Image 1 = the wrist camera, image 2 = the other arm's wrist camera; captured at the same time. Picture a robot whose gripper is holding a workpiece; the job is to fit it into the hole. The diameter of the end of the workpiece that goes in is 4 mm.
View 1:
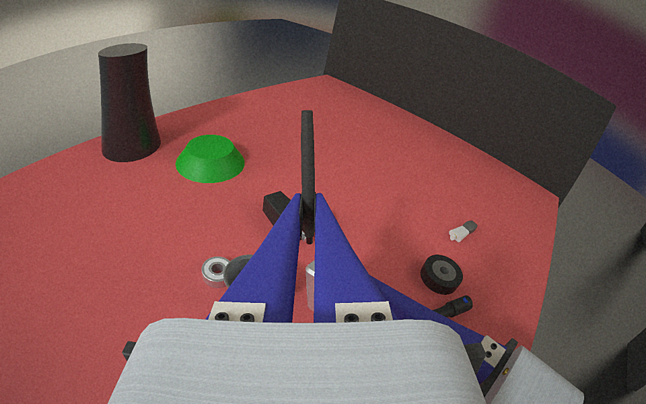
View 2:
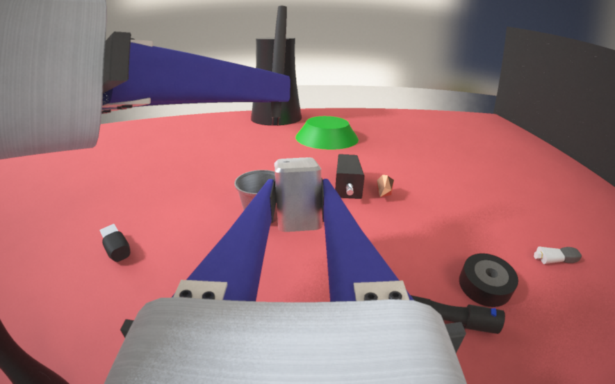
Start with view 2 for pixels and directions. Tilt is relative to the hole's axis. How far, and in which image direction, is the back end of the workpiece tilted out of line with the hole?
5.2° to the right
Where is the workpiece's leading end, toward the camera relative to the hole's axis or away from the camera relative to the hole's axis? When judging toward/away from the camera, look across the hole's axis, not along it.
away
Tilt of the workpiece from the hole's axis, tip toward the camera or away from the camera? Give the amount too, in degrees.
toward, 4.2°
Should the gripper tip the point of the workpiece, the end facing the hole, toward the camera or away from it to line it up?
Away from it
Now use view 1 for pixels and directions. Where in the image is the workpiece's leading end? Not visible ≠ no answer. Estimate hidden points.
(309, 242)
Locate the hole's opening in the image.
(324, 269)
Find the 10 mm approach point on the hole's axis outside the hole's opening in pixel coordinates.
(324, 257)
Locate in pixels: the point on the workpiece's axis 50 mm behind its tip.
(307, 162)
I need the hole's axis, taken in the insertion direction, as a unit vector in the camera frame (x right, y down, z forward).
[0.01, 0.86, 0.51]
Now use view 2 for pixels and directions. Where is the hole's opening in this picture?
(286, 161)
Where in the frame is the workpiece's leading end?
(275, 125)
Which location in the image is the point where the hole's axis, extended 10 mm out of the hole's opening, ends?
(285, 145)
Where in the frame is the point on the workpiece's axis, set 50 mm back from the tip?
(279, 47)
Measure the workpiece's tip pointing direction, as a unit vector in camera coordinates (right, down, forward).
[-0.05, 0.98, 0.20]
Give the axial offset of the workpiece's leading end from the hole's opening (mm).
22 mm
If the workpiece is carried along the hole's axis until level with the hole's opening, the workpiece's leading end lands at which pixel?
(276, 160)
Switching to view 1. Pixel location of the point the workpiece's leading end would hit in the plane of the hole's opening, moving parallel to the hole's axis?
(310, 269)
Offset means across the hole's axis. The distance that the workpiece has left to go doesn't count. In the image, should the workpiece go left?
No
